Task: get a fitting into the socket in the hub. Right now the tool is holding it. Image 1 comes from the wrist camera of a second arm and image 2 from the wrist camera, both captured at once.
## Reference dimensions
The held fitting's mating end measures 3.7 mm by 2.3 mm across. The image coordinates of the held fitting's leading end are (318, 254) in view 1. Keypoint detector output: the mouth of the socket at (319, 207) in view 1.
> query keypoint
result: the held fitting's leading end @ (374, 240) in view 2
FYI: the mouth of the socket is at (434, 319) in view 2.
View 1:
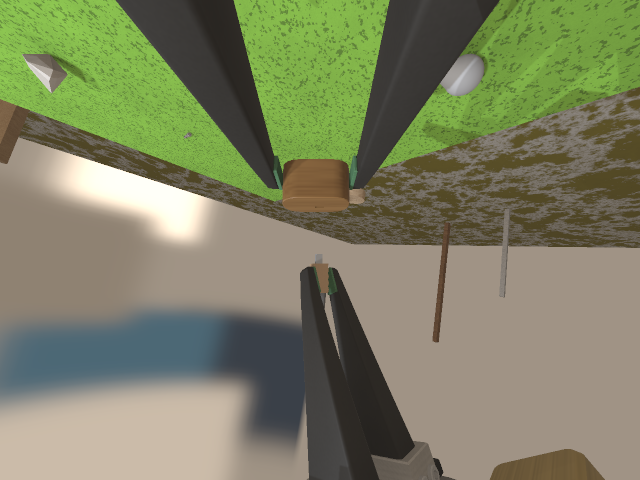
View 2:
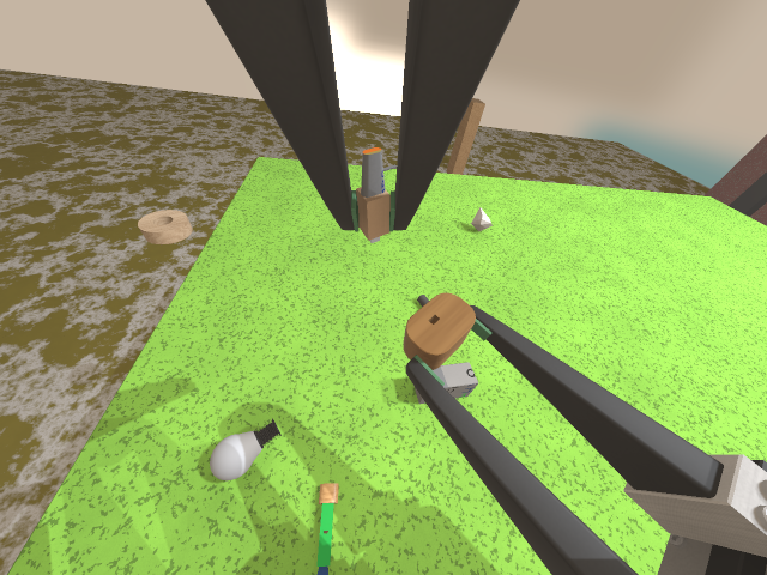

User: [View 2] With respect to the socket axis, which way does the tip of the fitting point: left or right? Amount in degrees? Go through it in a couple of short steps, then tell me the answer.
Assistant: Tip at (374, 240)
30 mm back along its center line: (372, 165)
If it were straight, that would be at (372, 165)
The difference has a component of 0.0 px left
At about 3.39 px/mm, that's 0.0 / 3.39 = 0.0 mm
Its back end leans asin(0.0 / 30) = 0° that way
=> 0°
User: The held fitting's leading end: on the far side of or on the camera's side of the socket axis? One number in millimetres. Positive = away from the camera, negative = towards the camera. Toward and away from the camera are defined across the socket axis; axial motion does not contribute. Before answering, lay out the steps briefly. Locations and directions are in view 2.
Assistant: View 2: tip at (374, 240), socket at (434, 319)
View 1: tip at (318, 254), socket at (319, 207)
Let g be the gap along the axis, d the offset away from view 2's camera, and s the offset to the right in view 2
s ≈ -26.0 mm
In view 2 it looks 21.4 mm out along the axis: 0.52 g + 0.83 d + 0.2 s = 21.4
In view 1 it looks 26.4 mm out along the axis: 0.95 g + 0.2 d - 0.24 s = 26.4
Solving: g = 16.7 mm, d = 21.6 mm
=> +21.6
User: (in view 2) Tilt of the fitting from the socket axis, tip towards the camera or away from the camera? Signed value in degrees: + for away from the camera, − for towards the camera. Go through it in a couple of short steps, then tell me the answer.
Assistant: If it were straight, the fitting would be seen about 46° from end-on
It's seen about 46° from end-on
Its back end leans 46 - 46 = 0°
=> 0
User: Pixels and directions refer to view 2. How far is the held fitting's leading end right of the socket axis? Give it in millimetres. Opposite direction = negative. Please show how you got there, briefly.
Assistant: Tip at (374, 240), socket at (434, 319)
Gap along the axis ≈ 16.4 mm
Pushed straight in, it lands at (374, 268)
Its miss has a component of 64.5 px left
Scale that way ≈ 2.48 px/mm
Offset = 64.5 / 2.48 = 26.0 mm
=> -26.0
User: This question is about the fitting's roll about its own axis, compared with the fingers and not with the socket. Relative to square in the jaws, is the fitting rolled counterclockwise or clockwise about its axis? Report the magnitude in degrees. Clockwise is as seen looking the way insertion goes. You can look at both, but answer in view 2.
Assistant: Can't tell exactly from this view: somewhere between 1° clockwise and 32° counterclockwise. I'd look again from closer, or from another side.
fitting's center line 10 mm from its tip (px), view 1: (318, 272)
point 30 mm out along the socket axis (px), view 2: (450, 268)
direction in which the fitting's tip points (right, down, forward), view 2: [-0.01, 0.59, 0.81]
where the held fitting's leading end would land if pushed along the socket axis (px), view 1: (318, 226)
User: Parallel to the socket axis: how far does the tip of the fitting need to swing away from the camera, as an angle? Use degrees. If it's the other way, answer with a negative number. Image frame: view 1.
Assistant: 0
